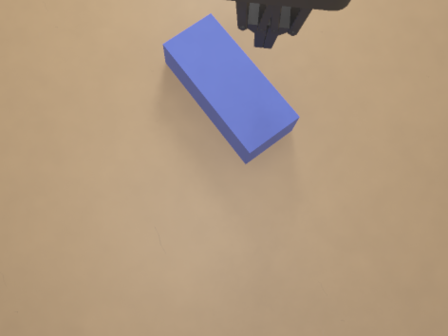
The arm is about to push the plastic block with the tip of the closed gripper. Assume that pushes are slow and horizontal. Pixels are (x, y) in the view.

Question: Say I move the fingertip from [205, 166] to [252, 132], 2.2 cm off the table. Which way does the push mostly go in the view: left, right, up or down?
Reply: right

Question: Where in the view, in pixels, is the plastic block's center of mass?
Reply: [228, 87]

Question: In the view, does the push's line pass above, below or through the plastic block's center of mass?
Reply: Below it

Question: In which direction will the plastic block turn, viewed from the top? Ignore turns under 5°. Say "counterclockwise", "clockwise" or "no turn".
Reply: counterclockwise
